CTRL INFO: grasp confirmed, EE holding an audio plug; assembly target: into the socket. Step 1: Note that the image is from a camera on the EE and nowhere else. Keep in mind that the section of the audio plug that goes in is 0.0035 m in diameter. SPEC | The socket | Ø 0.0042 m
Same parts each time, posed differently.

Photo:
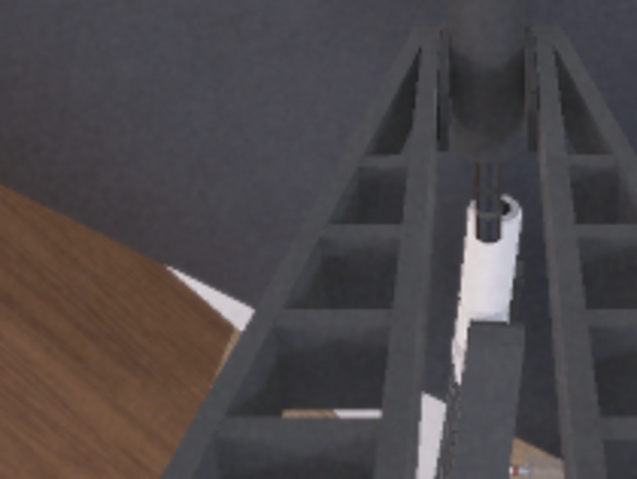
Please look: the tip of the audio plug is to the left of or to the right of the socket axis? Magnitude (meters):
0.000 m
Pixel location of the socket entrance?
(495, 207)
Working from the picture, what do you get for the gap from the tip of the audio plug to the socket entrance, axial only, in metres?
0.001 m

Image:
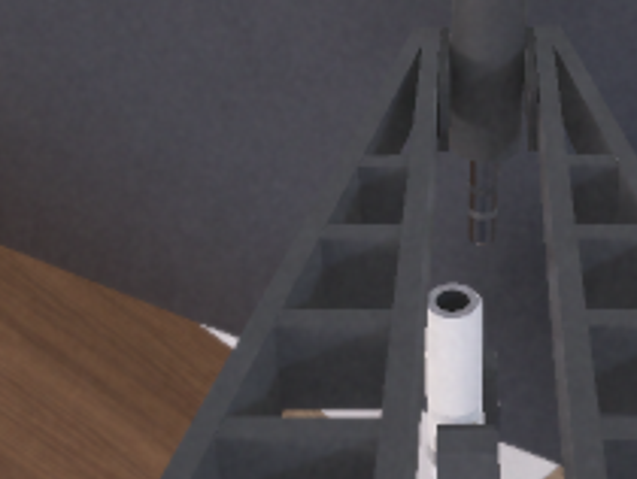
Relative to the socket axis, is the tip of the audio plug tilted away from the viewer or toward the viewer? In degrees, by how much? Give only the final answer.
toward, 0.9°
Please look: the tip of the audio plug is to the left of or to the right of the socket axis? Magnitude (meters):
right, 0.004 m
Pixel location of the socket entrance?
(452, 301)
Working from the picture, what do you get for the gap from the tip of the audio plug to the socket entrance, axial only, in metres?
0.002 m

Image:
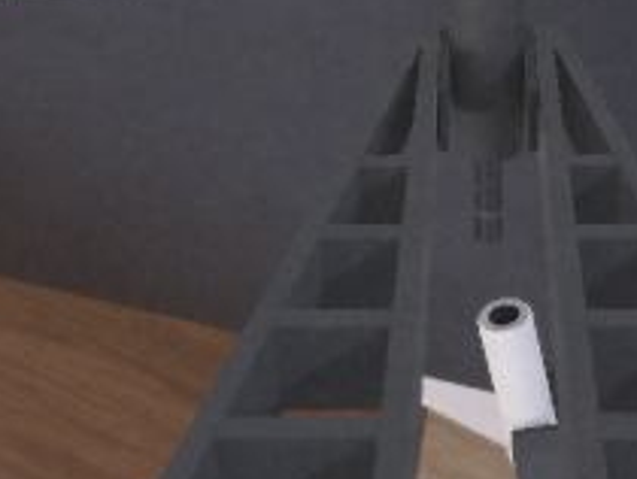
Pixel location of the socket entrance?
(504, 315)
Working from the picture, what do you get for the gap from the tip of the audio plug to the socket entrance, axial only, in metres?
0.010 m
